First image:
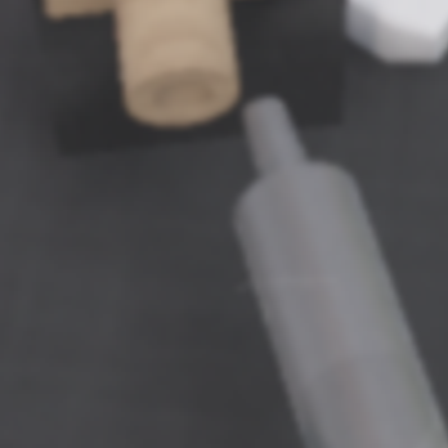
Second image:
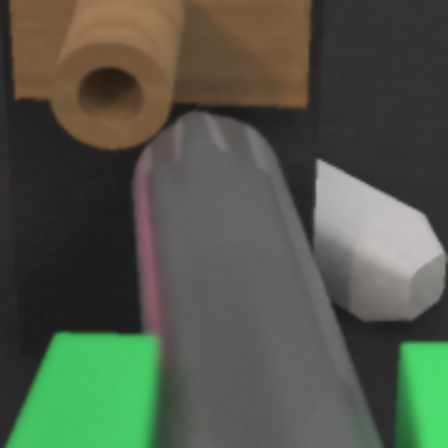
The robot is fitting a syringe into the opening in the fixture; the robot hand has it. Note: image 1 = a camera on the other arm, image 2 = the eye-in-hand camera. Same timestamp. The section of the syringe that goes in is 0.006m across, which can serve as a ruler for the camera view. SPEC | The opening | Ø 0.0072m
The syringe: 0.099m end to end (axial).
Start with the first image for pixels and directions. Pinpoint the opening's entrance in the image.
(182,96)
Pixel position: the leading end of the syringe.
(263,111)
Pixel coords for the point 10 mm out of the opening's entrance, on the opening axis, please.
(191,172)
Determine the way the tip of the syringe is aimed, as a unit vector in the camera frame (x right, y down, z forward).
[-0.29, -0.70, 0.66]
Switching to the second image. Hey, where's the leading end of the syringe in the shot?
(196,132)
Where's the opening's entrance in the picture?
(110,96)
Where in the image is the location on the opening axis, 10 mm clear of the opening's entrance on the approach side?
(97,146)
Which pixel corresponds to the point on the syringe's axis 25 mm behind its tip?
(218,238)
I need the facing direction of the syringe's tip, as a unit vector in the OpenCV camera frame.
[-0.10, -0.19, 0.98]
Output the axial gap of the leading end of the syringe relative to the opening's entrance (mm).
2
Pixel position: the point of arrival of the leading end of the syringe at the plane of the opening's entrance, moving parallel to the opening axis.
(196,125)
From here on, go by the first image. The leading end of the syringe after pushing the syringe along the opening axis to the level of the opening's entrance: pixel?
(261,100)
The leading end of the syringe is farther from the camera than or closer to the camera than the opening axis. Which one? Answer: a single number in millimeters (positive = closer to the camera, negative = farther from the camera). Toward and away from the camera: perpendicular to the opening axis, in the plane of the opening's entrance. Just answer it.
-4
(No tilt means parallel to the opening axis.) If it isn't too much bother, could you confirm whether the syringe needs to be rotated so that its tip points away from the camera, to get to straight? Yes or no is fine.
No
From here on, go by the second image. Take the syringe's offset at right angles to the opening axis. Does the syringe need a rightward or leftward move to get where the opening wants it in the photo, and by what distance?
Leftward, 10 mm
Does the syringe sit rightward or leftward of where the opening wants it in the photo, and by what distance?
Rightward, 10 mm
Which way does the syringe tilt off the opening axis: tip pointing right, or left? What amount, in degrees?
6° left
